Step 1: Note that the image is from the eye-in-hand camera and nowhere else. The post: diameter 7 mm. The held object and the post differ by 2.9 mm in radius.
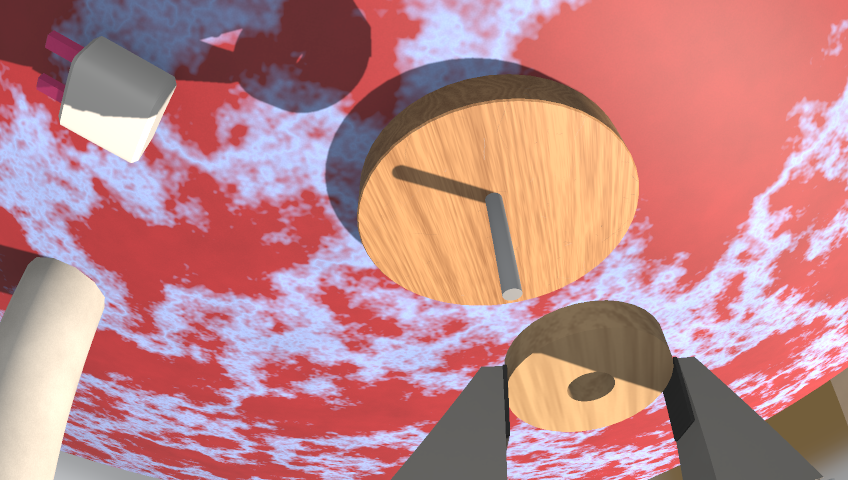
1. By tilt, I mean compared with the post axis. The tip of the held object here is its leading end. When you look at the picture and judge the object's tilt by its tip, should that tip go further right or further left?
The tip should go further left.

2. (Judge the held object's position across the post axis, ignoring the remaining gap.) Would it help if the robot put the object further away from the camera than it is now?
Yes

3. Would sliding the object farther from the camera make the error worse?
No

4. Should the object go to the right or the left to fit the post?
It should go to the left.

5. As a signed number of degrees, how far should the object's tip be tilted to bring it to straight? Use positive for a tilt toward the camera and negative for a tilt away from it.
+14°

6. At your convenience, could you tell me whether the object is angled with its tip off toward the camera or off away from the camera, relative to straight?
Away
